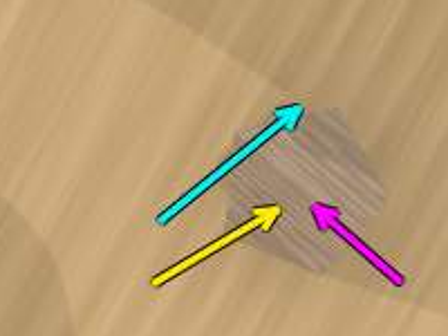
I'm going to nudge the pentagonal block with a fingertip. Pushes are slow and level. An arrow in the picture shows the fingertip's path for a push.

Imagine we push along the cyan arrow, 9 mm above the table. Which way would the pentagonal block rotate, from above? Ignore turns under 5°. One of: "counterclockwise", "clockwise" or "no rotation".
clockwise
